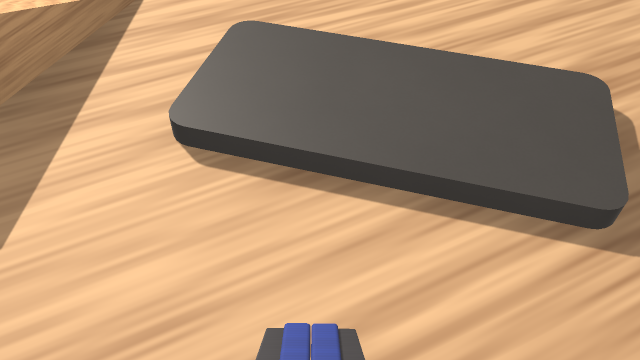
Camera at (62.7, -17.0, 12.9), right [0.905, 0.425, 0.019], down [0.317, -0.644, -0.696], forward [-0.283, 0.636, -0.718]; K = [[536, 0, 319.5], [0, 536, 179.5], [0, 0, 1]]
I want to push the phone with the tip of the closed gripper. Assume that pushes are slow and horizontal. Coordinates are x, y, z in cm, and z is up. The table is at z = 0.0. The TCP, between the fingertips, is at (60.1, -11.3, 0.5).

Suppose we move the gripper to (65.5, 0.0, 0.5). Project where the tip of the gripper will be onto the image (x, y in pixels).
(587, 138)

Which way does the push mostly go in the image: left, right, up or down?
right

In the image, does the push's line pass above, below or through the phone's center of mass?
Below it

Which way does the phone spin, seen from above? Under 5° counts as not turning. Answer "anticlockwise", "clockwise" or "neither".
anticlockwise

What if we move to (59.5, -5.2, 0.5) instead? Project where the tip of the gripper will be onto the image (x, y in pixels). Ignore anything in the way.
(377, 178)
